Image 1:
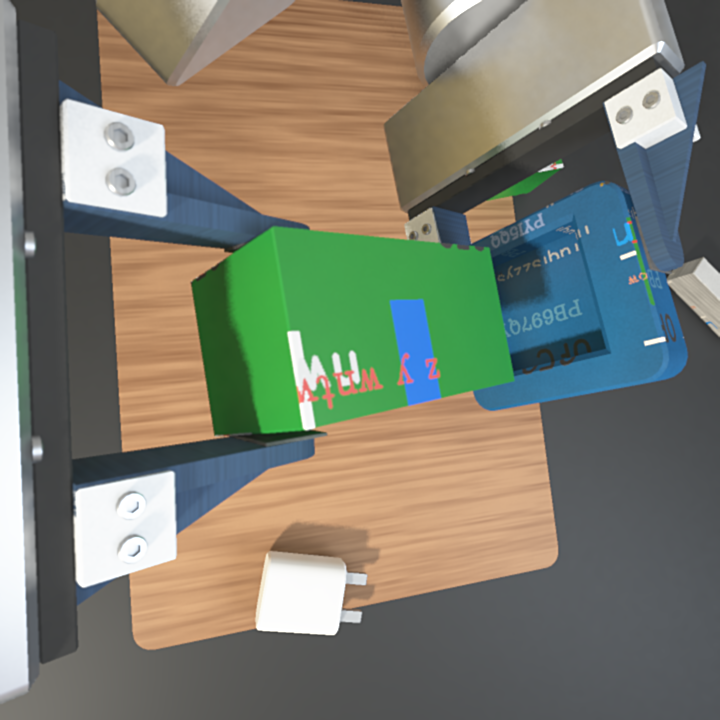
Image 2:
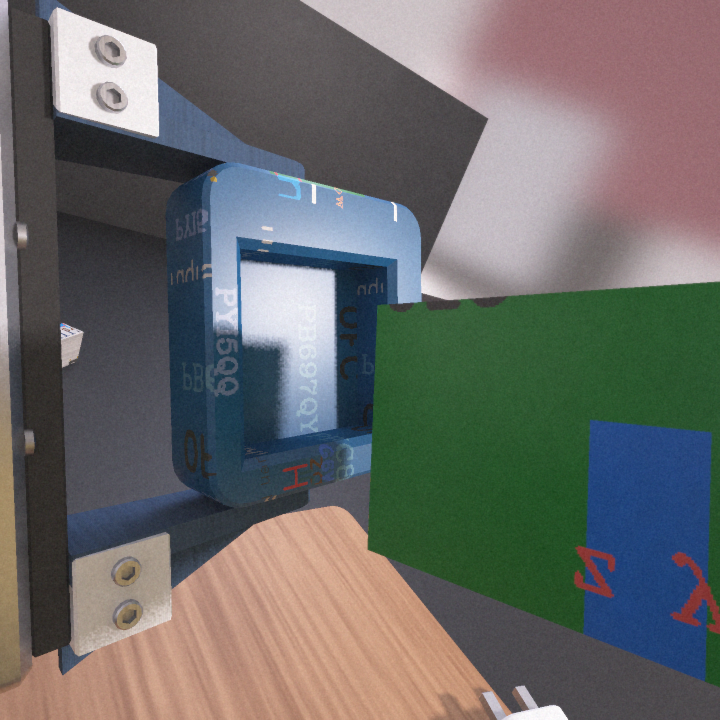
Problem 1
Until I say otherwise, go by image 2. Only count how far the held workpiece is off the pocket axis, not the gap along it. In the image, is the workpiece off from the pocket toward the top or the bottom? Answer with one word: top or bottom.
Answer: bottom
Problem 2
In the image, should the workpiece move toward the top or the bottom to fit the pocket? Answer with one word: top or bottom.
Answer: top
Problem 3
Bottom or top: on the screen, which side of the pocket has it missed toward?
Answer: bottom
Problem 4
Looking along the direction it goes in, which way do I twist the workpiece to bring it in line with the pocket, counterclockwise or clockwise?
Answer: Twist it 5° counterclockwise.
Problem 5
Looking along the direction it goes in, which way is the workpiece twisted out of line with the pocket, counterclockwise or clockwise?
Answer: It's twisted 5° clockwise out of line.
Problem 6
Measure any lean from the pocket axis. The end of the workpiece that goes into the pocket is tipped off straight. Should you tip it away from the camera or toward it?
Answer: away
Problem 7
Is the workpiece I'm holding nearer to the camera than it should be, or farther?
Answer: It's farther than it should be.
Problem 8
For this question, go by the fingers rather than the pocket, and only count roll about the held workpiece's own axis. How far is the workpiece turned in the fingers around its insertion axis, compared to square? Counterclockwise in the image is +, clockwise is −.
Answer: 10°
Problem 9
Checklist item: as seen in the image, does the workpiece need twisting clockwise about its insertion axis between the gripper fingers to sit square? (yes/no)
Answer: Yes
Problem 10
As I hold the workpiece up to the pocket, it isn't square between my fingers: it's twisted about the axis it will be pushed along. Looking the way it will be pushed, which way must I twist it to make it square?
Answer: Clockwise
